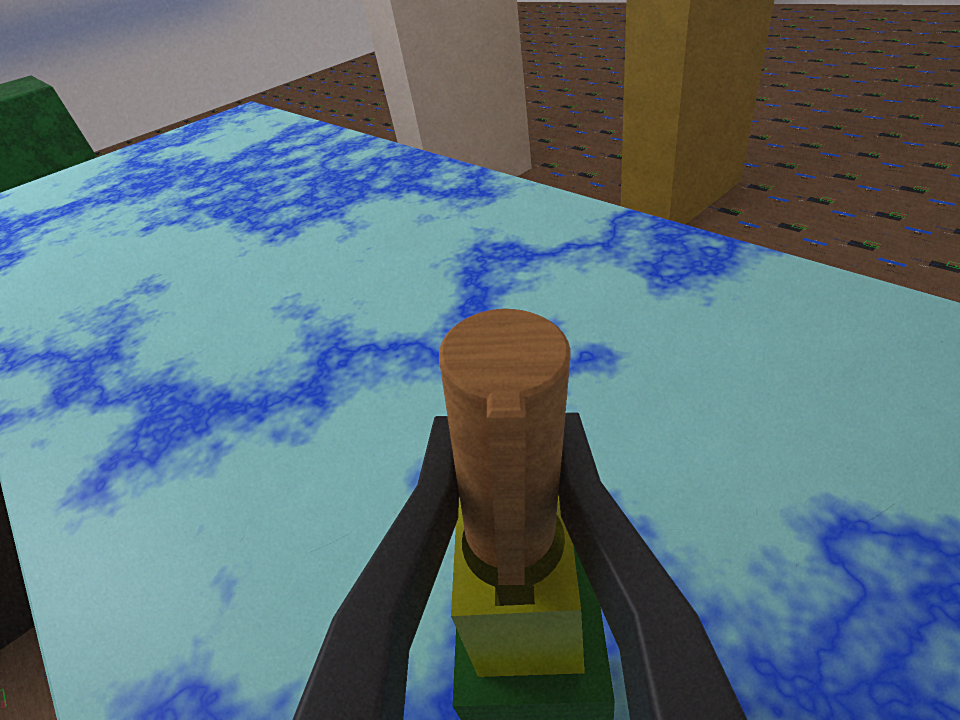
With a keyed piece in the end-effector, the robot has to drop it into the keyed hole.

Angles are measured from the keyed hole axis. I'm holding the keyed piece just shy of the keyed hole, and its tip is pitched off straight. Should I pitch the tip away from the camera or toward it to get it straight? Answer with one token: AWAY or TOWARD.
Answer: TOWARD

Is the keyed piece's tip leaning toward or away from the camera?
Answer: It's leaning away from the camera.

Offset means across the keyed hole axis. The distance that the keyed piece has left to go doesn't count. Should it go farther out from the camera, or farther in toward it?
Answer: Farther in toward the camera, 2.2 mm.

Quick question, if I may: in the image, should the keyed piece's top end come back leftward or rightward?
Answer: It should come back 5° leftward.

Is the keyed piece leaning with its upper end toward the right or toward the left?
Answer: Its upper end is leaning toward the right.
